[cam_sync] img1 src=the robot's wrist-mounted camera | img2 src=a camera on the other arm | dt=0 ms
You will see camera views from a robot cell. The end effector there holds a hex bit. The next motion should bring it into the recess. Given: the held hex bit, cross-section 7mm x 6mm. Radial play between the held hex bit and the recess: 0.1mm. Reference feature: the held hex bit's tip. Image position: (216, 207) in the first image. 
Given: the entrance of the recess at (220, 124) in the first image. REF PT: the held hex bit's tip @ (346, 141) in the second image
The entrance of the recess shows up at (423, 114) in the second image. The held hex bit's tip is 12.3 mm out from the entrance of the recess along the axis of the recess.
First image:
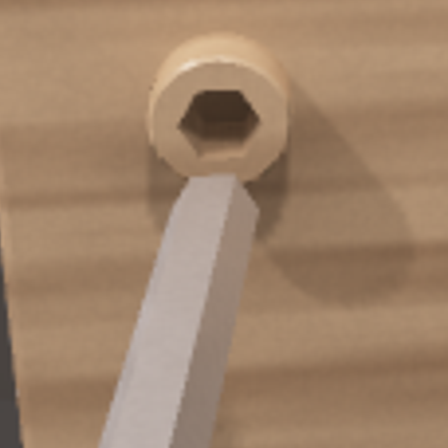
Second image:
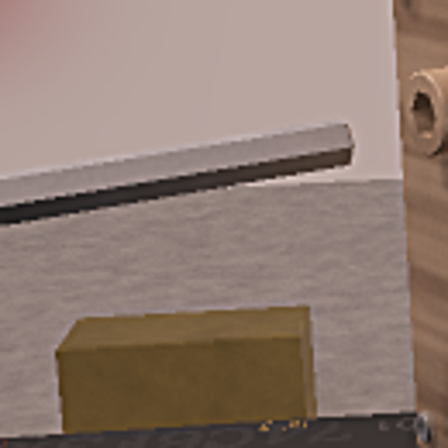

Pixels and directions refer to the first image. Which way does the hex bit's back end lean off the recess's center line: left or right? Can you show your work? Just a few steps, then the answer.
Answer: Tip at (216, 207)
30 mm back along its center line: (162, 413)
If it were straight, that would be at (199, 399)
The difference has a component of 35.5 px left
At about 15.6 px/mm, that's 35.5 / 15.6 = 2.3 mm
Its back end leans asin(2.3 / 30) = 4° that way, so its tip points right
So: left
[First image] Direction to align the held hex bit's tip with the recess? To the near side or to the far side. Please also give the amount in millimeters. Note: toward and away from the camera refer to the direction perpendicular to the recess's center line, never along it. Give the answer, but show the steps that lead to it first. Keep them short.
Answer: The first image: tip at (216, 207), recess at (220, 124)
The second image: tip at (346, 141), recess at (423, 114)
Let g be the gap along the axis, d the offset away from the first image's camera, and s the offset to the right in the first image
s ≈ 0.2 mm
In the first image it looks 6.7 mm out along the axis: 0.38 g + 0.93 d = 6.7
In the second image it looks 11.2 mm out along the axis: 0.89 g + 0.16 d - 0.43 s = 11.2
Solving: g = 12.3 mm, d = 2.2 mm
So: near side, 2.2 mm
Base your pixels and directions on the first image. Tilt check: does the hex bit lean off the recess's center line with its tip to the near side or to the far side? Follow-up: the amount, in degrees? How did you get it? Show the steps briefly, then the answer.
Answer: If it were straight, the hex bit would be seen about 25° from end-on
It's seen about 27° from end-on
Its back end leans 27 - 25 = 2° to the far side, so its tip points to the near side
So: near side, 2°
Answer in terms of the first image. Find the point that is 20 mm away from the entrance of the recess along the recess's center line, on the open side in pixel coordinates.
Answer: (211, 223)
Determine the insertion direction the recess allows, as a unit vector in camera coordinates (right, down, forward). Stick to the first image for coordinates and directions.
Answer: [-0.13, -0.34, 0.93]
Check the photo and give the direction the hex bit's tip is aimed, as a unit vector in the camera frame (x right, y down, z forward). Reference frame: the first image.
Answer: [-0.05, -0.37, 0.93]
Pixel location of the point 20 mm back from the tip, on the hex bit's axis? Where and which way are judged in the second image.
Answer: (205, 165)
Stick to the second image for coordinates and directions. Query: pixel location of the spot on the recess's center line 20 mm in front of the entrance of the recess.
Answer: (294, 134)
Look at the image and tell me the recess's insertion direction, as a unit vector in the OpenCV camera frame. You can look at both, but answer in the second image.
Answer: [0.80, -0.14, 0.59]
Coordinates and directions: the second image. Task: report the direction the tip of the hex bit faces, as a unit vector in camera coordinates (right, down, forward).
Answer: [0.84, -0.15, 0.52]
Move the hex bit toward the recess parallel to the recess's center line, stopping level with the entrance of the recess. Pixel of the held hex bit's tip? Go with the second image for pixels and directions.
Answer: (424, 129)
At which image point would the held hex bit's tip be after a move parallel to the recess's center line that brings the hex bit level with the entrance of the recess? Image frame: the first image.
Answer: (221, 148)
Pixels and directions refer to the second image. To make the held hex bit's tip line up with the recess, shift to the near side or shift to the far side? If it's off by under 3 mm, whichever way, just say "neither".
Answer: neither
